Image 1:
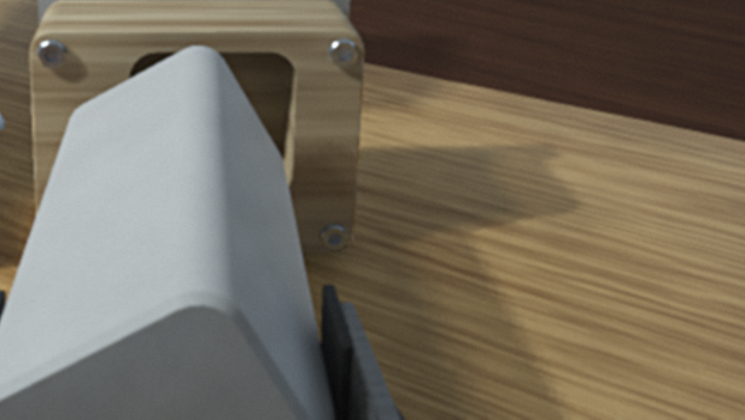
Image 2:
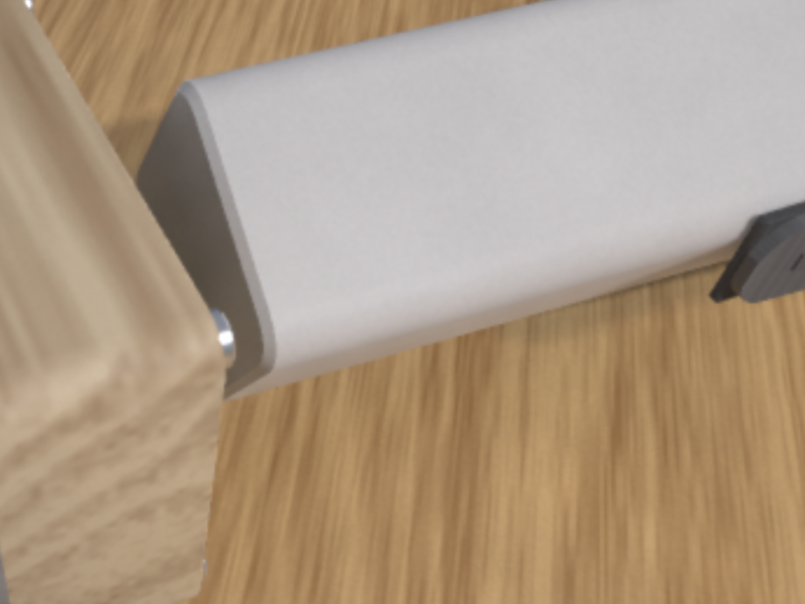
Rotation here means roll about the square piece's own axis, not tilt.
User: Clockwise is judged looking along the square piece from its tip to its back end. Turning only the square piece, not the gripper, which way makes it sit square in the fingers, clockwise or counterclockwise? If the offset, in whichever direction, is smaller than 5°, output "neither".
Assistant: Counterclockwise

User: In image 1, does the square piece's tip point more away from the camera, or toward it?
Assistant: Away

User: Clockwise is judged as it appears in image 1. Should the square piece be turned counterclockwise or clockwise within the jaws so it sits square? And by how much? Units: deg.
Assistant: Clockwise, 30°

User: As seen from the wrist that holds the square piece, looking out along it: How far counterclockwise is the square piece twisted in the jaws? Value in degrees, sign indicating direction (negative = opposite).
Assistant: 30
